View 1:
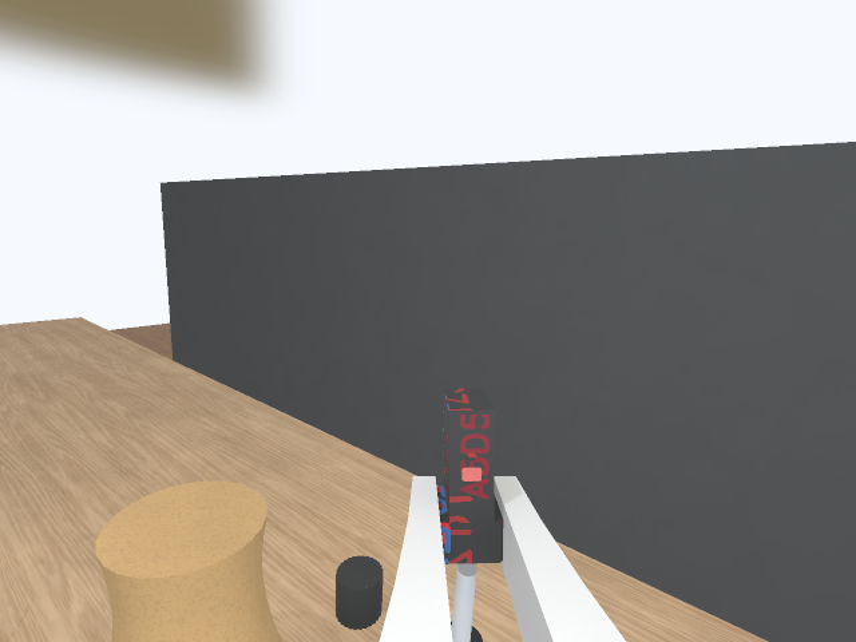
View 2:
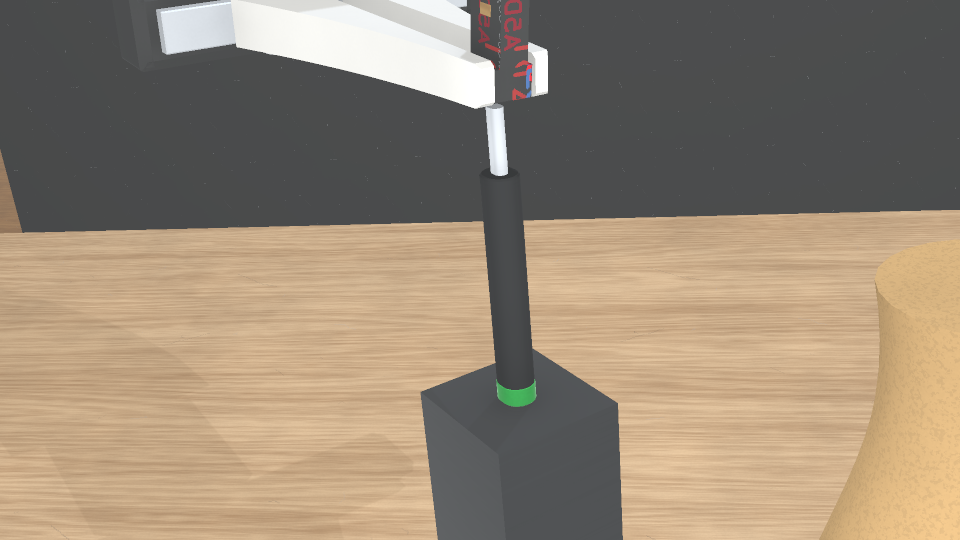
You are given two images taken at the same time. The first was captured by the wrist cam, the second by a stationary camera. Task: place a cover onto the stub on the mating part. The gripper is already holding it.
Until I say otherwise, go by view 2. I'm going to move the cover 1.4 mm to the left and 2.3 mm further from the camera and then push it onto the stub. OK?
No. Swing the cover's rear end 5° to the left, pivoting on its leading end. Then make that move, and slide it straight on.

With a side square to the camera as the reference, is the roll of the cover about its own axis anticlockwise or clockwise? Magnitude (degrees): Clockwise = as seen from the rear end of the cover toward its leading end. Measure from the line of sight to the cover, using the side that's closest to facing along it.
Anticlockwise, 33°
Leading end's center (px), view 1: [466, 541]
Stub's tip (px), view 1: [466, 566]
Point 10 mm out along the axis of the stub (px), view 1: [470, 526]
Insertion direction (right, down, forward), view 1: [-0.05, 0.97, 0.22]
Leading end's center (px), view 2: [498, 93]
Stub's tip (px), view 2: [494, 106]
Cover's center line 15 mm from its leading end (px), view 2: [498, 42]
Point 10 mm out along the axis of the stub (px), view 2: [491, 72]
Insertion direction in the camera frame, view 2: [0.08, 0.91, 0.42]
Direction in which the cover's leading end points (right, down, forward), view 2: [-0.01, 0.90, 0.43]
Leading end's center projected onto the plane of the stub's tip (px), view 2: [499, 107]
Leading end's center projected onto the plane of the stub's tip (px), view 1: [465, 557]

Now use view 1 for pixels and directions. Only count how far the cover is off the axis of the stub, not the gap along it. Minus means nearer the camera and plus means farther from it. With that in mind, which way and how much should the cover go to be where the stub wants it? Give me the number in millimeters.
-2.6 mm
